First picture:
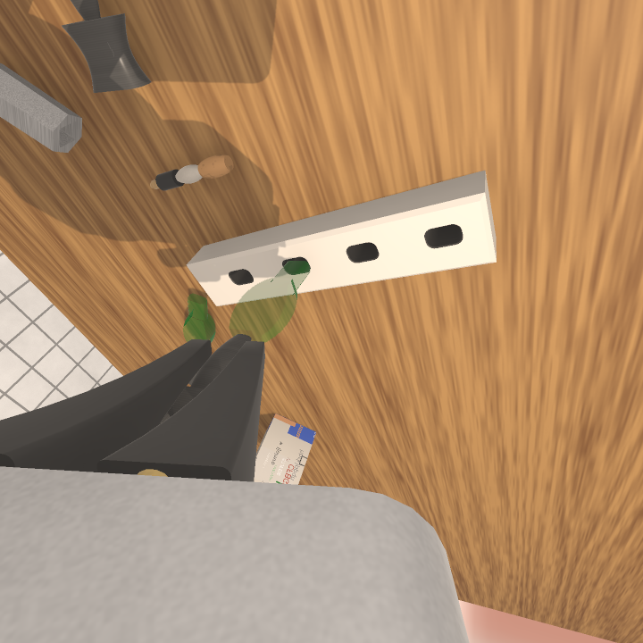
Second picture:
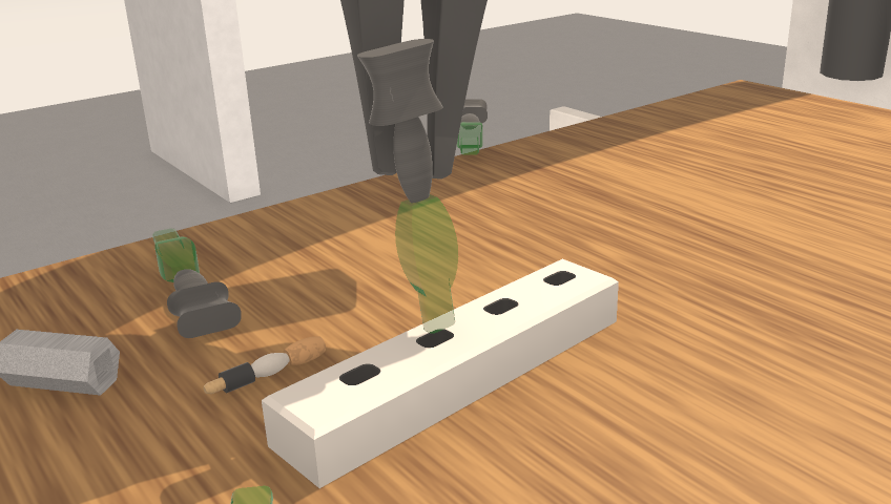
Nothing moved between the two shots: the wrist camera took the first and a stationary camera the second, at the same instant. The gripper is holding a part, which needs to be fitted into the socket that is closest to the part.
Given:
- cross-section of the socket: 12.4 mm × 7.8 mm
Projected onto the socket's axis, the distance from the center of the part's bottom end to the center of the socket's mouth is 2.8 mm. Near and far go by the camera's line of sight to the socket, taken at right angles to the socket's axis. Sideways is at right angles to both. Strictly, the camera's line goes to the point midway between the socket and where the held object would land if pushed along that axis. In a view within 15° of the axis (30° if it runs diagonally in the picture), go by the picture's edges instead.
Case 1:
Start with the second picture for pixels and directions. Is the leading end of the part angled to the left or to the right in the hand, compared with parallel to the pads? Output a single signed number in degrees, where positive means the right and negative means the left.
18
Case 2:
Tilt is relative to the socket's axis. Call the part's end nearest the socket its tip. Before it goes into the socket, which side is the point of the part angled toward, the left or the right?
It's angled toward the right.
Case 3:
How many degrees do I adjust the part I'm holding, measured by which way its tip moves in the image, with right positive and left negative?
-6°
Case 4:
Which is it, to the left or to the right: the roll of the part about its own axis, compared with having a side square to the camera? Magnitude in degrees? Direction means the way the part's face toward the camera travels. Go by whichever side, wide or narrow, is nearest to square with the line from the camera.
29 deg right
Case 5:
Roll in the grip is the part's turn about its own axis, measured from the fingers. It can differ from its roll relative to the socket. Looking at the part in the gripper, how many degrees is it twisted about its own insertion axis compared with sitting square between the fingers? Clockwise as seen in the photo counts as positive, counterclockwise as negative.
-13°
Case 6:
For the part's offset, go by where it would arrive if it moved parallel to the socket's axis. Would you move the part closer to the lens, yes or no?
Yes
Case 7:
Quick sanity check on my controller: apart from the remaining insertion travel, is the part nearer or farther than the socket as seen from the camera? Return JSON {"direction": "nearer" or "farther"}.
{"direction": "farther"}
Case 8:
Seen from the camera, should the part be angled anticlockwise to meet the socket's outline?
Yes
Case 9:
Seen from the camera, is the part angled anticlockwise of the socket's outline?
No
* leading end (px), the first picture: [299, 266]
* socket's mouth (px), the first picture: [296, 266]
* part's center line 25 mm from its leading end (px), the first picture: [271, 301]
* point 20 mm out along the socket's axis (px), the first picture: [279, 295]
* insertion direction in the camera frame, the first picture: [0.29, -0.68, 0.67]
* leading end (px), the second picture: [439, 326]
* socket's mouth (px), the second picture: [435, 338]
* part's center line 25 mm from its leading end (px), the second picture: [429, 259]
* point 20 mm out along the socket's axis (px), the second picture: [432, 285]
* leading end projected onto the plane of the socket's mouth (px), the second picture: [439, 333]
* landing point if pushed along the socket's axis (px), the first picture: [301, 262]
